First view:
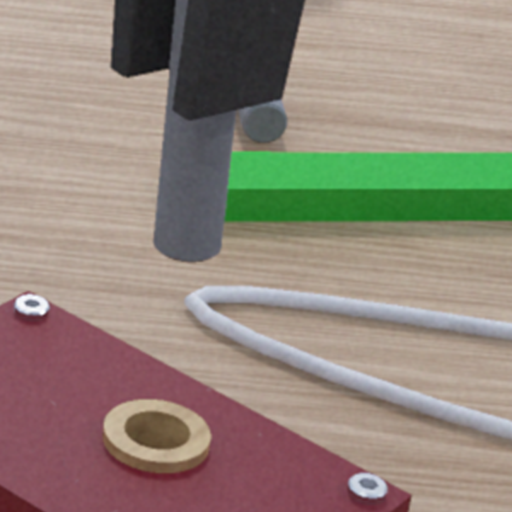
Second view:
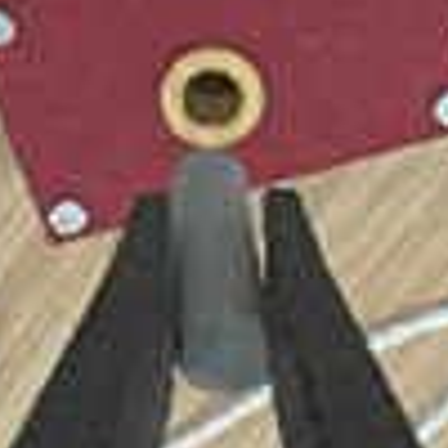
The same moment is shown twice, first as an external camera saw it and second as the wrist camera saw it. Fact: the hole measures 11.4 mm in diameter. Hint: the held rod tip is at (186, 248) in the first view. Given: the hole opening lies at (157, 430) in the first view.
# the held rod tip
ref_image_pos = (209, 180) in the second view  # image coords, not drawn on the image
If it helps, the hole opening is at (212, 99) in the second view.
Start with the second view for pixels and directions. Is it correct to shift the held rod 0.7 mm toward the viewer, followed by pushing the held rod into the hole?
No. Swing the held rod's back end 3° to the left, pivoting on its tip. Then make that move, and push it straight in.
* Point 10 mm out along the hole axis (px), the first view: (164, 380)
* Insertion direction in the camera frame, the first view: [-0.10, 0.90, 0.43]
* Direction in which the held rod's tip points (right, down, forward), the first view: [-0.07, 0.92, 0.40]
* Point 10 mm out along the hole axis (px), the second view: (211, 118)
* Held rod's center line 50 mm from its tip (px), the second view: (225, 352)
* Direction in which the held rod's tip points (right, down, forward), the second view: [-0.05, -0.35, 0.94]
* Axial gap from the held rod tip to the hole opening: 35.6 mm
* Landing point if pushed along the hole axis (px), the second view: (211, 102)
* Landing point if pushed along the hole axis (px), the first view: (160, 429)
